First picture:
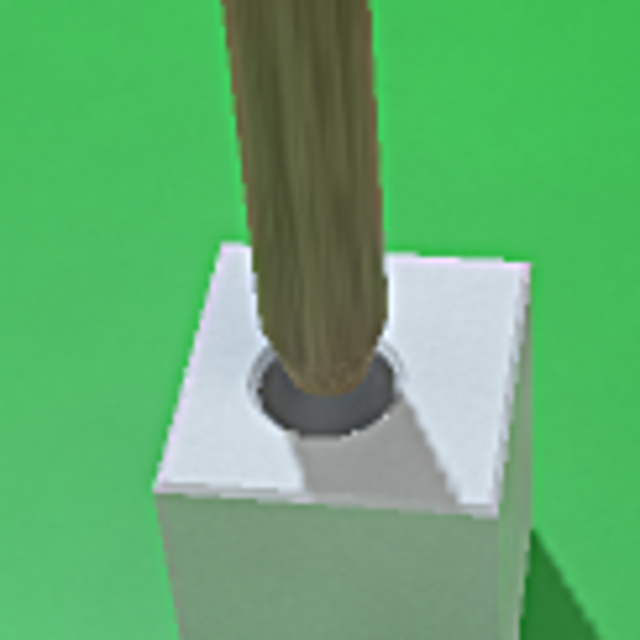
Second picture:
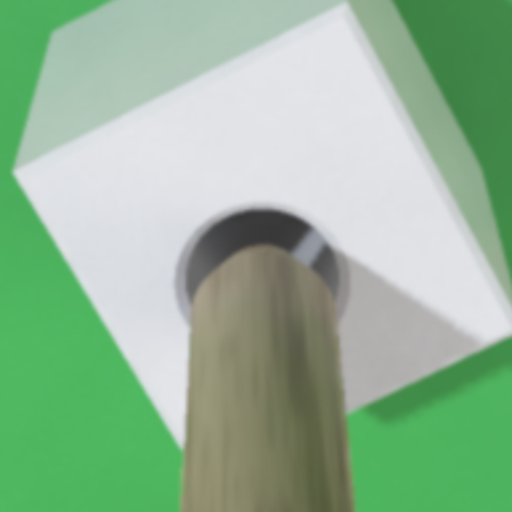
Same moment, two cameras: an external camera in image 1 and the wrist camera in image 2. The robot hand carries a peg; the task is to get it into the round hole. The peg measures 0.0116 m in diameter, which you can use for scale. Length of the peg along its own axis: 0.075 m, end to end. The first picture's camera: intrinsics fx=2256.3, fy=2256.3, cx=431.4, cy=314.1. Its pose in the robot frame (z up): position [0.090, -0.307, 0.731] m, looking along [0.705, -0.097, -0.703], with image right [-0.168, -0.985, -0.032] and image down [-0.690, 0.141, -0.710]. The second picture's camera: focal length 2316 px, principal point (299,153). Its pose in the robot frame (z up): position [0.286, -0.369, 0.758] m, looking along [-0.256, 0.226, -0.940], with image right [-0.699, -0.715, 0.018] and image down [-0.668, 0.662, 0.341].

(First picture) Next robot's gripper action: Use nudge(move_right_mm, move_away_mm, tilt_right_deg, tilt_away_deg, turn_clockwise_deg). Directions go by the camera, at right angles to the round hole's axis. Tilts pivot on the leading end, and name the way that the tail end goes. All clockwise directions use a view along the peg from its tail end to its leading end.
nudge(-0.3, -0.3, 0, 0, 0)
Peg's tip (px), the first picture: (328,367)
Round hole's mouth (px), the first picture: (326,380)
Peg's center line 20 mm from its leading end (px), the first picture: (314,204)
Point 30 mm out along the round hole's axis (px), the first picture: (302,127)
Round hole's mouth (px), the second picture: (262,284)
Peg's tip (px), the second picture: (262,286)
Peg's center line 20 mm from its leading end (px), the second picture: (265,394)
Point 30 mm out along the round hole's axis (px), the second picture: (263,453)
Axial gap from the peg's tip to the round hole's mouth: 1 mm
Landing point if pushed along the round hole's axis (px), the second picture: (262,279)
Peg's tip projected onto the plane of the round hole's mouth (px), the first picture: (329,377)
